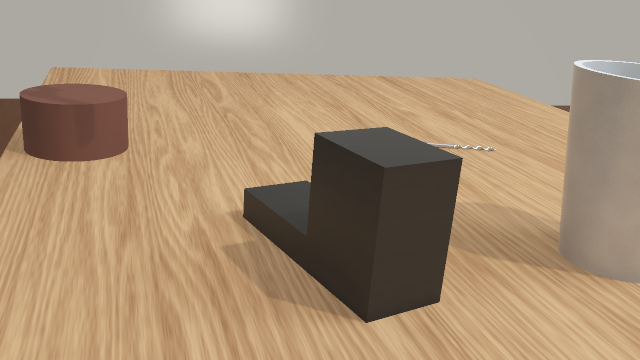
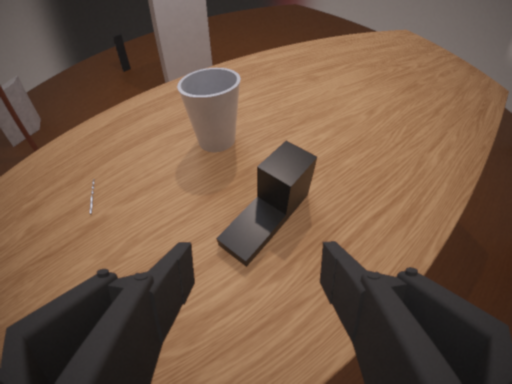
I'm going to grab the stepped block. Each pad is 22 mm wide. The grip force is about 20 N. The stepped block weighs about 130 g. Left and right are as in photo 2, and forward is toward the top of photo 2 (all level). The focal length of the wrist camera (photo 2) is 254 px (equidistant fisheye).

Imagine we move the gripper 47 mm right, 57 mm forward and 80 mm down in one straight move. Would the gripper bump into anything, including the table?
No.

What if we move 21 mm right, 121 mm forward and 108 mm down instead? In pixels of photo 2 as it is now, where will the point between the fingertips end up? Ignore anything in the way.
(276, 194)

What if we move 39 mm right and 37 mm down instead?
(319, 283)
